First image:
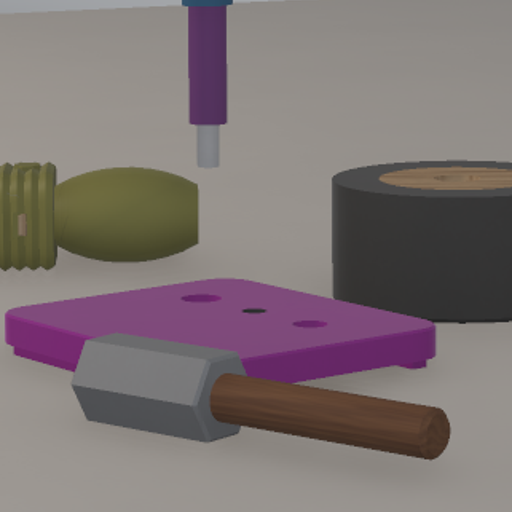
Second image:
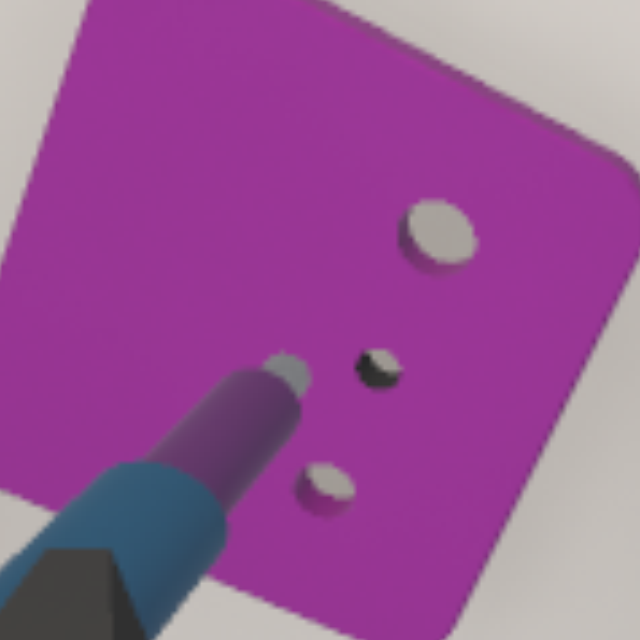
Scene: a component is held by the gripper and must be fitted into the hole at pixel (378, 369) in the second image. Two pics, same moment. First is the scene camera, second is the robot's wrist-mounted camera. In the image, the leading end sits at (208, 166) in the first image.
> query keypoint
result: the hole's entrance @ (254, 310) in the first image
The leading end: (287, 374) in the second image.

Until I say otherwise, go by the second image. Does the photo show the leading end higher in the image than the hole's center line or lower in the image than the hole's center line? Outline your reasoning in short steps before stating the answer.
Leading end at (287, 374), hole at (378, 369)
Gap along the axis ≈ 23.1 mm
Pushed straight in, it lands at (364, 289)
Its miss has a component of 81.2 px up in the image
Scale that way ≈ 10.62 px/mm
Offset = 81.2 / 10.62 = 7.6 mm
Answer: higher
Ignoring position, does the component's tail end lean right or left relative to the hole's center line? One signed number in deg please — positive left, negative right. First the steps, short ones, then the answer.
Leading end at (287, 374)
30 mm back along its center line: (133, 546)
If it were straight, that would be at (133, 544)
The difference has a component of 1.0 px left
At about 17.32 px/mm, that's 1.0 / 17.32 = 0.1 mm
Its tail end leans asin(0.1 / 30) = 0° that way
Answer: 0
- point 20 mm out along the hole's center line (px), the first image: (253, 187)
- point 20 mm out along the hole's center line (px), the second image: (316, 451)
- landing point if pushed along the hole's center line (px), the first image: (210, 307)
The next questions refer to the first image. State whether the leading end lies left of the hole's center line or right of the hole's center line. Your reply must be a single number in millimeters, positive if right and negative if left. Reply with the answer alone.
-7.1
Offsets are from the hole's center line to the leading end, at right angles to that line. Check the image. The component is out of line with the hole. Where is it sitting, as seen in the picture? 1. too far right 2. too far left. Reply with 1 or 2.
2
